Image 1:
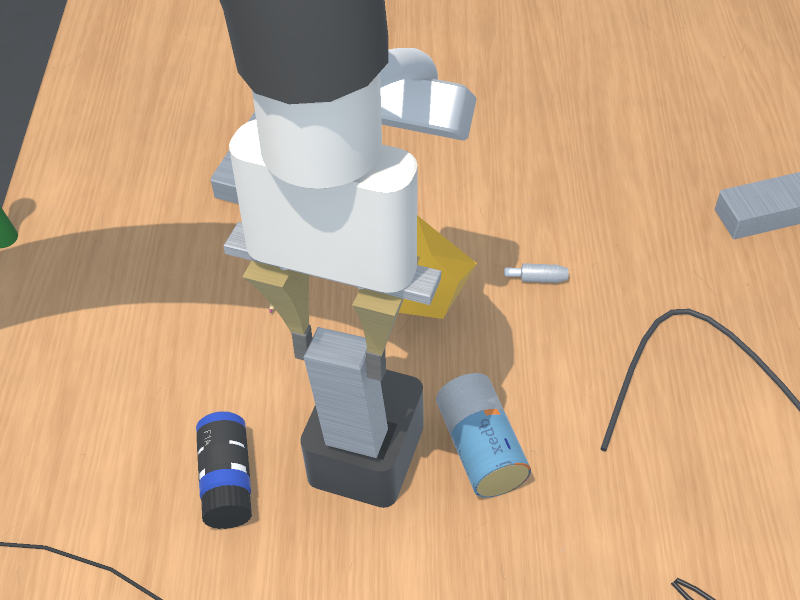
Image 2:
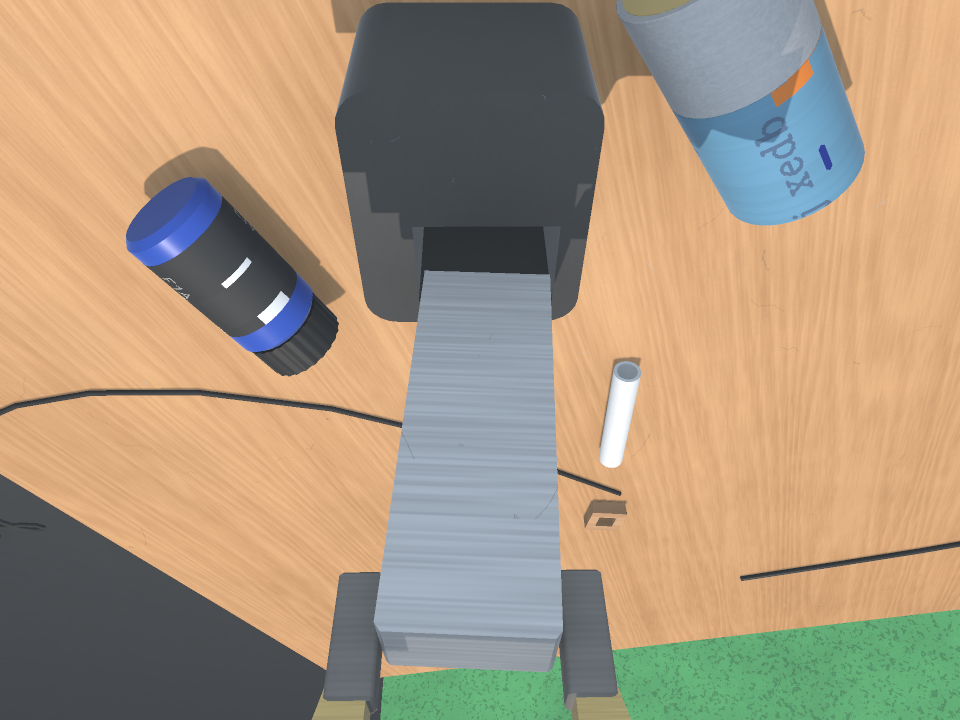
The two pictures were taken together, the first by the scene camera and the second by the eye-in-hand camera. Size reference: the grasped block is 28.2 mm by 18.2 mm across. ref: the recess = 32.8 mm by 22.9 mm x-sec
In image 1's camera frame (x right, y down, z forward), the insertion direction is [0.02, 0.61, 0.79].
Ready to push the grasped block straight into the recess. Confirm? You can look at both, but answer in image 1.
Not yet. Tilt the grasped block's tail end 3.0° right, pivoting on its leading end. Shift the grasped block 2.3 mm right and 5.4 mm to the far side. Then guide it straight in.
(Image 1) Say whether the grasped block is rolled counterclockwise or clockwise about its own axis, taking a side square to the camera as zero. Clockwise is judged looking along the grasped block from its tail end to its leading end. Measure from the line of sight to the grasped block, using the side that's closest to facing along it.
Clockwise
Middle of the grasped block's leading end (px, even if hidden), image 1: (357, 437)
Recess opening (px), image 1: (361, 433)
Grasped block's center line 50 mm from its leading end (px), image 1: (345, 383)
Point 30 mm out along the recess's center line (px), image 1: (358, 402)
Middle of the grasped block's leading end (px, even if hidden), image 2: (486, 298)
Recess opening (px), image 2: (486, 265)
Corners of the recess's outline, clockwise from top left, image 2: (412, 226), (560, 226), (552, 300), (418, 301)
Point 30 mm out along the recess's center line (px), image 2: (488, 363)
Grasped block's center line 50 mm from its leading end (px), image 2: (477, 485)
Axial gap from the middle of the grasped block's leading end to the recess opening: 5.0 mm
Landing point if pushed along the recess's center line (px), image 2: (486, 284)
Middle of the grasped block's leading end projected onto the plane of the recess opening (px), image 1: (357, 442)
